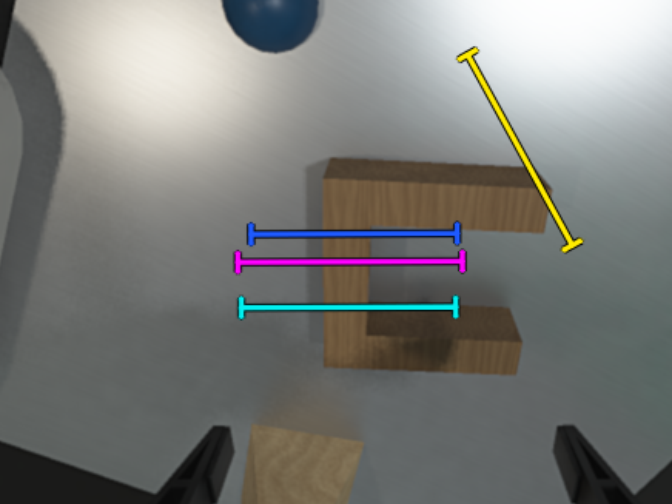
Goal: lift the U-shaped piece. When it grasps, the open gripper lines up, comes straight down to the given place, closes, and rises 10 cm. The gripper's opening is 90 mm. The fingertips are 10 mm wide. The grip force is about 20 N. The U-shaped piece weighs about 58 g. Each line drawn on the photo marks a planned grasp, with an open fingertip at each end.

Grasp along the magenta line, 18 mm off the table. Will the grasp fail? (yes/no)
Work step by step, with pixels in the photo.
Open fingertips: (237, 262) and (462, 261)
Way in: clear.
The fingers overlap it by 9 mm from their tips.
Width at the pads: 17 mm
Once gripped, the pads press on it head-on.
Weight: about 58 g
Center of mass: (408, 269), 25 mm horizontally from the middle of where it's gripped
The pads can hold that.
Answer: no
